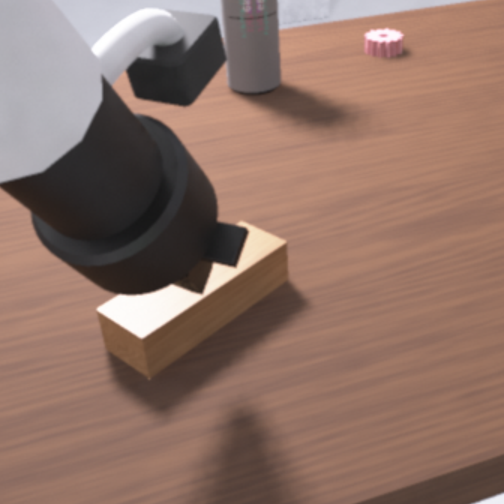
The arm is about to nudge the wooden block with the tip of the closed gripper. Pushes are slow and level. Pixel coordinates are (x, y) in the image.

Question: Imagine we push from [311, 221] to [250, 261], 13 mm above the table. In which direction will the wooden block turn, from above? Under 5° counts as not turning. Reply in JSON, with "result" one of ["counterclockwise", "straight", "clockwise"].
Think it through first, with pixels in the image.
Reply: In the image, it goes mostly left.
The center of mass is at [199, 293].
The push's line passes through the center of mass.
Pushing left, through the center of mass, slides it with almost no turn.
Answer: {"result": "straight"}
